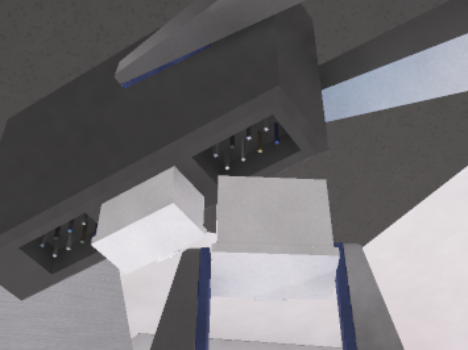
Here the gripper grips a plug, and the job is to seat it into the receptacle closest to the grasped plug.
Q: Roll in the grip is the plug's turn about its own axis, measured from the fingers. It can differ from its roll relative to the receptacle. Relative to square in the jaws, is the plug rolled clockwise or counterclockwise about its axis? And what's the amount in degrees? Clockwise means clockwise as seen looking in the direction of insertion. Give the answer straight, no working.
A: Clockwise, 6°
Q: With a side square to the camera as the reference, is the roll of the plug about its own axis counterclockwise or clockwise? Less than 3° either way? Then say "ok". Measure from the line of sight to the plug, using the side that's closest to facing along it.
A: Clockwise
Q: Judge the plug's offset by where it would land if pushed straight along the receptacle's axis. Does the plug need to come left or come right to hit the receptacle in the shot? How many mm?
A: Left, 4.5 mm
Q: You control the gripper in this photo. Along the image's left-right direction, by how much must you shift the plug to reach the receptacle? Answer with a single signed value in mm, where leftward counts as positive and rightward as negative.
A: +4.5 mm
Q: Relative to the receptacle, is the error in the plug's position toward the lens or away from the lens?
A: Toward the lens
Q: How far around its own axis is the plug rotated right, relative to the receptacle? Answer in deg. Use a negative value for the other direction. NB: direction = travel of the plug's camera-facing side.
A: 37
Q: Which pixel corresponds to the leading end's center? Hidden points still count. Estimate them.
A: [270, 198]
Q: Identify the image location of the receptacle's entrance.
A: [246, 153]
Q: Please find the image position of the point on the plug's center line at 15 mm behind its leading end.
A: [272, 256]
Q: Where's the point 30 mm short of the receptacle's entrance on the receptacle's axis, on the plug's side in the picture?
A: [247, 259]
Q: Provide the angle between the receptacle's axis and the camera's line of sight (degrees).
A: 40°
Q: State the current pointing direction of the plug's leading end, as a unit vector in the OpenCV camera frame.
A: [-0.03, -0.68, 0.73]
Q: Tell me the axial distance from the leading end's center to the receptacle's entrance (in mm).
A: 18.4 mm
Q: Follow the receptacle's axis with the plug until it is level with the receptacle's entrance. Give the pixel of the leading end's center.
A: [267, 137]
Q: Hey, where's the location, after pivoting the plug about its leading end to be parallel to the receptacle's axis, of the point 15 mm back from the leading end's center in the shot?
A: [272, 256]
